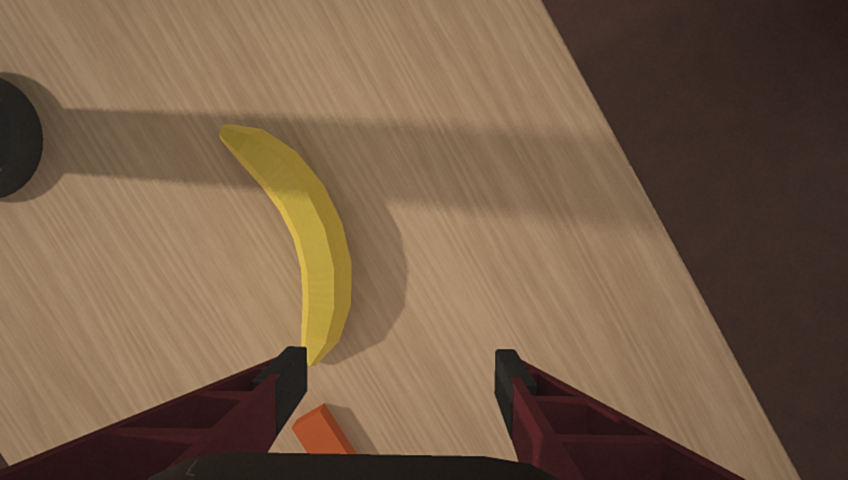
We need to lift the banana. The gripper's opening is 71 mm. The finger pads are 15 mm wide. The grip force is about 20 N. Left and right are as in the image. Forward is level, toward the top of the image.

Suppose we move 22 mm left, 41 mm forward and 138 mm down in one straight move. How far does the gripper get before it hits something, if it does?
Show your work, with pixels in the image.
Path of the gripper's tip: (400, 370) to (382, 237)
Height above the table: 146 mm to 8 mm
After 122 mm, a finger hits the banana at (318, 236).
Answer: About 122 mm

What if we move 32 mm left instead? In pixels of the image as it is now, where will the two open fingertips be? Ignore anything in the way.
(223, 369) and (409, 371)

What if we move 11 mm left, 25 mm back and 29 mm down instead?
(302, 398) and (458, 400)
